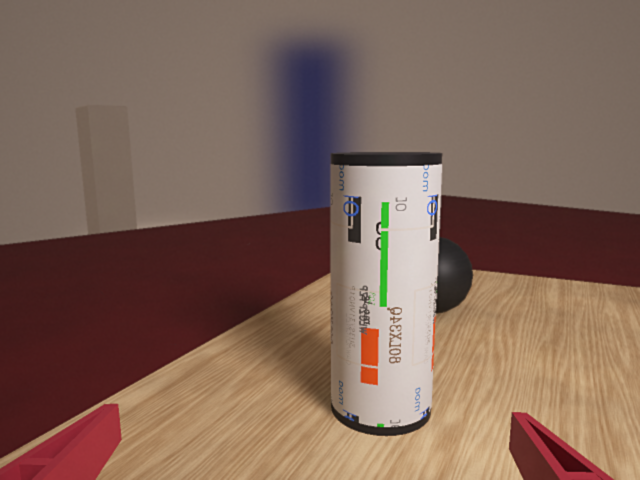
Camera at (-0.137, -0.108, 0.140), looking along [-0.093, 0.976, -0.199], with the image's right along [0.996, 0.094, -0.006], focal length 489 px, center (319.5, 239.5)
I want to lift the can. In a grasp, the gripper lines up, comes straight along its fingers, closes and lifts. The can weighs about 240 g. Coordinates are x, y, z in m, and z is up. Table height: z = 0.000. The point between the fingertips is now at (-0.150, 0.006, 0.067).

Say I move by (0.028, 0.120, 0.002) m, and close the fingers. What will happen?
It's held firmly, and lifts cleanly.

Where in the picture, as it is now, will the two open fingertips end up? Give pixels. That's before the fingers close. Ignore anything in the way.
(290, 285) and (498, 287)

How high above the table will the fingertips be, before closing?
0.069 m

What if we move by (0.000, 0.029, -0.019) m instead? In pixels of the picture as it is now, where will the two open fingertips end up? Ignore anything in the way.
(167, 423) and (480, 430)

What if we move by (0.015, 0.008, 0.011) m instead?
(184, 372) and (565, 379)
